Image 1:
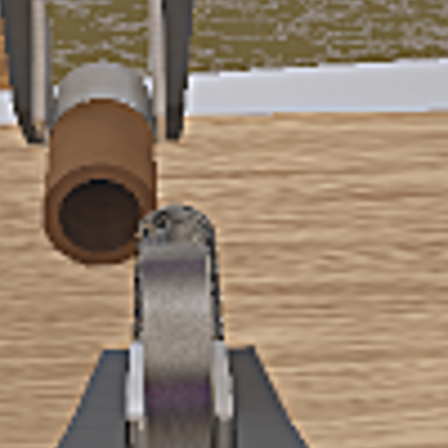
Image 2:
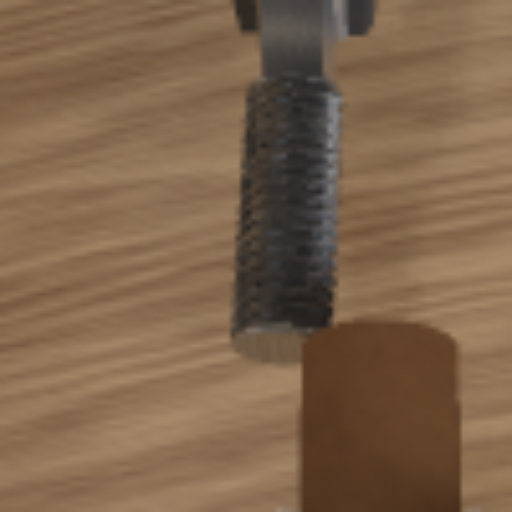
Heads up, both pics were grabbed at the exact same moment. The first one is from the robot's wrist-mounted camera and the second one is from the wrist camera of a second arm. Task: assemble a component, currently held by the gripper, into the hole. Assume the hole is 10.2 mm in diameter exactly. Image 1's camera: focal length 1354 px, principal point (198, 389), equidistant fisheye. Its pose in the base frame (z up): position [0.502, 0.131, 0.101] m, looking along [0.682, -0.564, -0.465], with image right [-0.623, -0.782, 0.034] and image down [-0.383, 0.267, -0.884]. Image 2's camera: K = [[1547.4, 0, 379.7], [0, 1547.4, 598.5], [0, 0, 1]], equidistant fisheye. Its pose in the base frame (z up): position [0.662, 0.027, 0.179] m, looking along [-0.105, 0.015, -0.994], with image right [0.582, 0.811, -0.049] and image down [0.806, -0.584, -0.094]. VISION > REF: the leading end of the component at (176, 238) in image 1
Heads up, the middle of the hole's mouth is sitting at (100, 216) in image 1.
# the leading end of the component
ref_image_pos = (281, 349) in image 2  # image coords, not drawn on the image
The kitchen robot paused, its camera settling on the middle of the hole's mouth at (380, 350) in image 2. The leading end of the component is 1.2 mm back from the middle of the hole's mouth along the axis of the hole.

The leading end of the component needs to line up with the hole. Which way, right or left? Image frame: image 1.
left
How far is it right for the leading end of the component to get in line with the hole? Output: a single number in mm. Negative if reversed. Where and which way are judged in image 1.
-9.2
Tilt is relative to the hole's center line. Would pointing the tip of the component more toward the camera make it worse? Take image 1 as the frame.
No
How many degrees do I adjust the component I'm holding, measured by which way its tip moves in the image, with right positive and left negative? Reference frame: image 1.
-2°
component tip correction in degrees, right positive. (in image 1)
-2
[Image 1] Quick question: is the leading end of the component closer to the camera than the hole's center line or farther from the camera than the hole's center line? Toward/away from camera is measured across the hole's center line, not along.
farther
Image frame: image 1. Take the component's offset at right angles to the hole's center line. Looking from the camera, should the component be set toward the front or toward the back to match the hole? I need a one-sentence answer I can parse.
It should be set toward the front.
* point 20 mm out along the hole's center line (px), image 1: (98, 302)
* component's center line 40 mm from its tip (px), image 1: (180, 426)
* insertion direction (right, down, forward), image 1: [-0.05, -0.58, 0.82]
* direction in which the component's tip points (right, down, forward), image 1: [-0.02, -0.55, 0.84]
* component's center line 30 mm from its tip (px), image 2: (296, 70)
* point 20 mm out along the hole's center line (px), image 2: (380, 158)
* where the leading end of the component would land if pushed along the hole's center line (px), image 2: (281, 361)
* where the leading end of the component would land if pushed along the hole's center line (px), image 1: (175, 233)
